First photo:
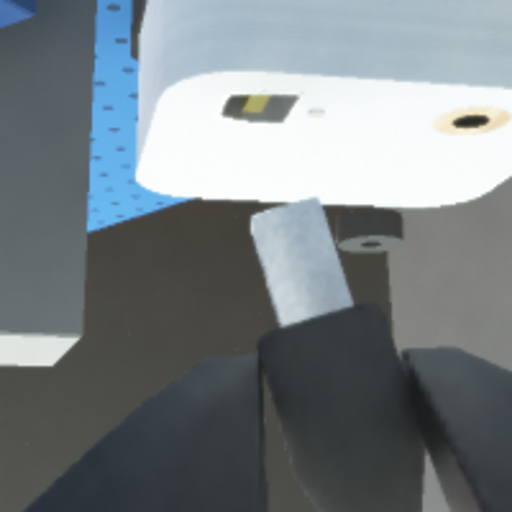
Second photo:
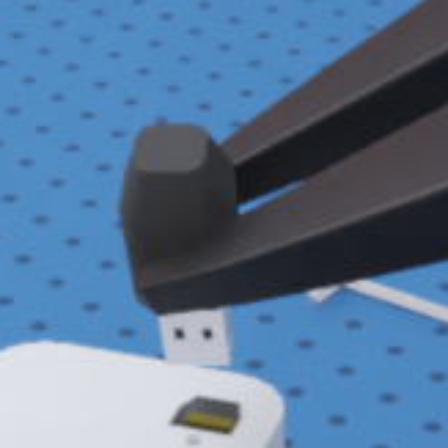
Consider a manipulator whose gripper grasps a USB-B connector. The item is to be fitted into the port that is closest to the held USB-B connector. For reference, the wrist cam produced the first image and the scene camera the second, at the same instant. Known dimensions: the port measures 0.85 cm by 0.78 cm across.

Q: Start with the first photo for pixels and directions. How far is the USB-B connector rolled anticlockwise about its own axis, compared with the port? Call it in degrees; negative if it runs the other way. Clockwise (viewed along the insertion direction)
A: 13

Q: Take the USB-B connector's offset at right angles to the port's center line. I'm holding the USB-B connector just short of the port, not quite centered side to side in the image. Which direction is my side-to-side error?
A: Rightward.

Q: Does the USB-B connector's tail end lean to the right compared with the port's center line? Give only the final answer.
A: Yes

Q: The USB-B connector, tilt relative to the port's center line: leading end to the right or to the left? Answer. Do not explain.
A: Left

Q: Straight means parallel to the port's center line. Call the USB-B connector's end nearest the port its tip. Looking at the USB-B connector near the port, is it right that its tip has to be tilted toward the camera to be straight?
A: No

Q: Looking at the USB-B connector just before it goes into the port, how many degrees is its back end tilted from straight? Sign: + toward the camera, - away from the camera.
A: -4°
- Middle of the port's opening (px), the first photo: [257, 107]
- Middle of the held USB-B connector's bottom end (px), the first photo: [283, 212]
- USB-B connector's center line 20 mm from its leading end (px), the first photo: [340, 400]
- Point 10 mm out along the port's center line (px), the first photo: [259, 194]
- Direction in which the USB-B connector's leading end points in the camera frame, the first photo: [-0.27, -0.92, 0.30]
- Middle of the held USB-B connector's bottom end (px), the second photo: [201, 345]
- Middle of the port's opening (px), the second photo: [209, 414]
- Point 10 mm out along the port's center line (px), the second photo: [207, 349]
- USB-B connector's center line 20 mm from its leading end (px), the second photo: [182, 226]
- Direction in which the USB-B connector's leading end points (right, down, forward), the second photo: [0.05, 0.57, 0.82]
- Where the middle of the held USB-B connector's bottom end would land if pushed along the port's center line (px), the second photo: [203, 424]
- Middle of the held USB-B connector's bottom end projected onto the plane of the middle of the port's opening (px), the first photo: [279, 109]

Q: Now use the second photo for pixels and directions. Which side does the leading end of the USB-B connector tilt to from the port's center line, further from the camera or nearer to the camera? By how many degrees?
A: Further, 14°

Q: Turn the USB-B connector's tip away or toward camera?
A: toward
